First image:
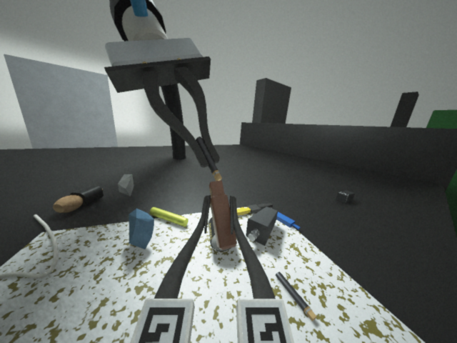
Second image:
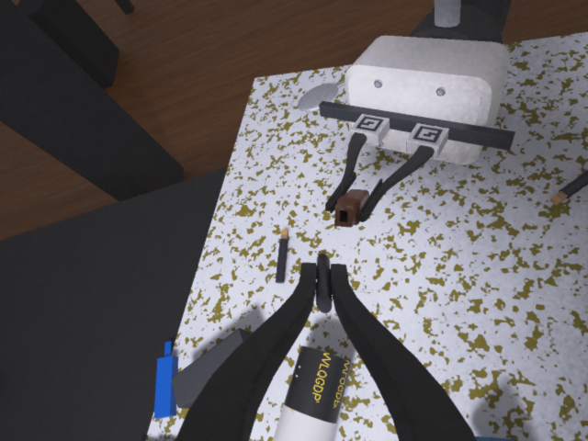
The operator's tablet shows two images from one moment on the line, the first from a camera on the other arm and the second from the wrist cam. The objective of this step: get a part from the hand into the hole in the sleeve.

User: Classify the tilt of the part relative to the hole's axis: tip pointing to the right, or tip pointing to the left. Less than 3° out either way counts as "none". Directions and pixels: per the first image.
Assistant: right

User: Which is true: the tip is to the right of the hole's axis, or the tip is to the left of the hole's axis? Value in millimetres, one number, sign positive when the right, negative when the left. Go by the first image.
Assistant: 3

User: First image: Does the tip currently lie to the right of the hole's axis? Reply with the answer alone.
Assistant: yes

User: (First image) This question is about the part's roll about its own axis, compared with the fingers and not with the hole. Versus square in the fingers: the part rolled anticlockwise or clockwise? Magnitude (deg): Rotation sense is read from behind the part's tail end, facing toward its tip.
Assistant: anticlockwise, 18°

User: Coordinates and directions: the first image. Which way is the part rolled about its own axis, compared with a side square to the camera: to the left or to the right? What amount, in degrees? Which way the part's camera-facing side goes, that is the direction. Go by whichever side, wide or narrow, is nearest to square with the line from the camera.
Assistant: Can't tell exactly from this view: probably between 8° left and 70° right. A closer look or another angle would help.

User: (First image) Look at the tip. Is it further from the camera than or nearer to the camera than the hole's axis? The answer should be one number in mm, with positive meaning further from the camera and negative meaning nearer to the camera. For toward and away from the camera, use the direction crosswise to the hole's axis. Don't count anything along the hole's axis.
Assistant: 18
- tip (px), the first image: (219, 180)
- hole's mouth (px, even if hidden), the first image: (215, 183)
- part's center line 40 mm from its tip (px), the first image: (199, 142)
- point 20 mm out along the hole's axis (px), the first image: (210, 157)
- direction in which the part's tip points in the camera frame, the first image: [0.45, 0.84, -0.29]
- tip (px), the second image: (323, 254)
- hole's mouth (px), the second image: (343, 216)
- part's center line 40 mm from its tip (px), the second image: (323, 299)
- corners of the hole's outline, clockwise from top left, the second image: (339, 210), (347, 210), (347, 222), (339, 221)
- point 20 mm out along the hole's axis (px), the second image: (333, 226)
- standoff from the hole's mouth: 7 mm
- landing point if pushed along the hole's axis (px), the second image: (326, 250)
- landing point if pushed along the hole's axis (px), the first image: (220, 187)

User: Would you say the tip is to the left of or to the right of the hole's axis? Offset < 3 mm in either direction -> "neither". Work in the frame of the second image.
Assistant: left

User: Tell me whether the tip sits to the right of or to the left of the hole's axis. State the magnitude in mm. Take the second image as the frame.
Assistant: left, 7 mm
